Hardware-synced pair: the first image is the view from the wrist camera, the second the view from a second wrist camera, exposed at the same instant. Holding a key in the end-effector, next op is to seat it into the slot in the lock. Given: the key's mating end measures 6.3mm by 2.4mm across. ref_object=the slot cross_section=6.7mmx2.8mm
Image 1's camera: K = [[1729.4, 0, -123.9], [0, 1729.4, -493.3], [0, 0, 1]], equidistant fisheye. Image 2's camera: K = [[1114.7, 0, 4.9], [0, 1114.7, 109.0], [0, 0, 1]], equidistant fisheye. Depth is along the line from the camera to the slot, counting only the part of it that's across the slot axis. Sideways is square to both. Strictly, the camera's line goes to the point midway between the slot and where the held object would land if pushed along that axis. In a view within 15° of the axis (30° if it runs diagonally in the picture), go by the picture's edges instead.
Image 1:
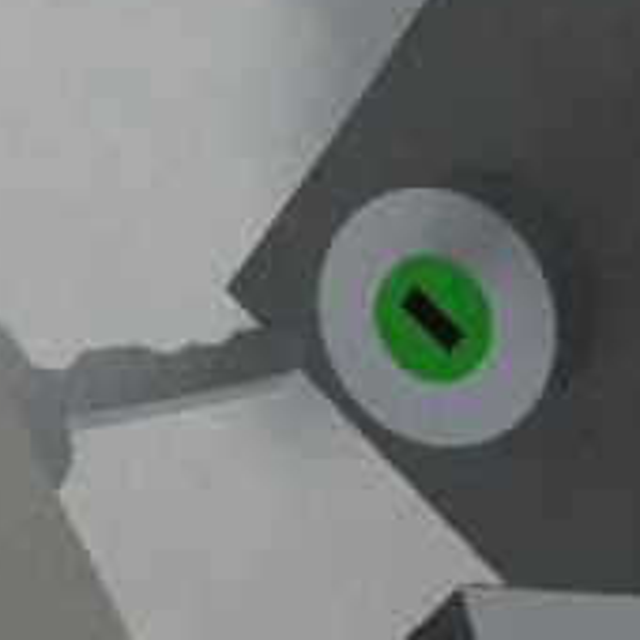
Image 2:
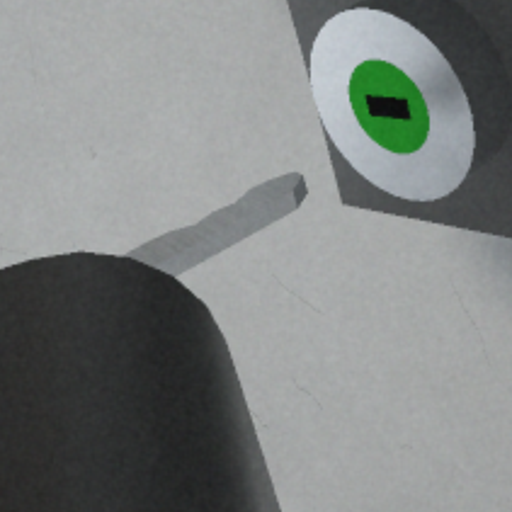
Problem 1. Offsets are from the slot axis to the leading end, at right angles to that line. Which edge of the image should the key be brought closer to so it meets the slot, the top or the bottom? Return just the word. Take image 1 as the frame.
bottom
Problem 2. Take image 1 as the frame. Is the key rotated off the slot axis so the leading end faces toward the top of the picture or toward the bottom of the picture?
down
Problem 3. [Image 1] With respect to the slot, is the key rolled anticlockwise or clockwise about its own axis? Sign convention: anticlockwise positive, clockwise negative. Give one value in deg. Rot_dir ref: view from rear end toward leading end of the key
0
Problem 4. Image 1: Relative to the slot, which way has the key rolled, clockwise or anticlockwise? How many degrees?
0°
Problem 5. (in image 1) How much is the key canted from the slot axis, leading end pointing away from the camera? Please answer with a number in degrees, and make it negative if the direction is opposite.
-5
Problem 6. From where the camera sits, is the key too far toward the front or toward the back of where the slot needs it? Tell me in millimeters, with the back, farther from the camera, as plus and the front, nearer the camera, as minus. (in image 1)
+6 mm
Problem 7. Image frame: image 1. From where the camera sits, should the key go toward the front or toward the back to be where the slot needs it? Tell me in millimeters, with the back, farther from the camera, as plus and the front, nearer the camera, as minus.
-6 mm
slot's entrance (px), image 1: [432, 319]
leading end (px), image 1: [292, 349]
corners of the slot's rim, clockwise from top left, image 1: [415, 284], [466, 334], [449, 354], [399, 304]
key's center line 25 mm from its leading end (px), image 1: [61, 392]
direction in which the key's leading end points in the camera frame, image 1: [0.85, 0.15, 0.50]
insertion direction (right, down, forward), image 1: [0.75, 0.07, 0.66]
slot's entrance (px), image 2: [388, 107]
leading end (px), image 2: [301, 181]
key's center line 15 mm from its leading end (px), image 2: [194, 240]
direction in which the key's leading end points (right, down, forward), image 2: [0.88, -0.42, 0.22]
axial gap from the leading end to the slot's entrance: 11 mm
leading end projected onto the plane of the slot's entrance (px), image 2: [363, 138]
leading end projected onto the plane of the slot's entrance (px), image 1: [364, 312]
